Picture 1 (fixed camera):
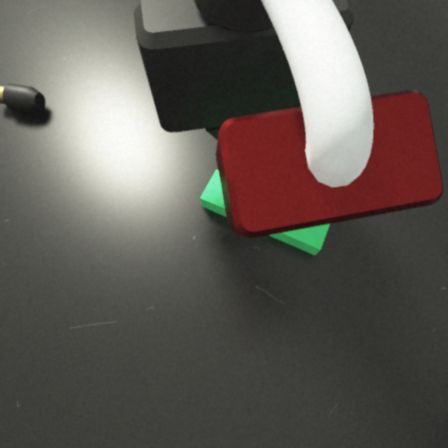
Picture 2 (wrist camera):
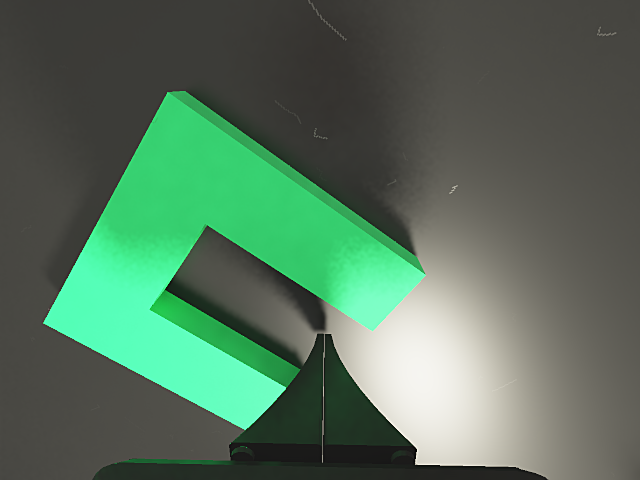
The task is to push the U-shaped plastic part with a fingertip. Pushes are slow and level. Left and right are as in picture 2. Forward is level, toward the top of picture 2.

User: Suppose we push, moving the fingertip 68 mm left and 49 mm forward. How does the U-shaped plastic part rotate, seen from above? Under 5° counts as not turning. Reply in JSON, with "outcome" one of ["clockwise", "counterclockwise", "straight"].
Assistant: {"outcome": "straight"}

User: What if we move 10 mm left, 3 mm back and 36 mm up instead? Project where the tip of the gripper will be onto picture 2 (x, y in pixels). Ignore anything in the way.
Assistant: (288, 432)

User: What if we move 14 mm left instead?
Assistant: (285, 340)
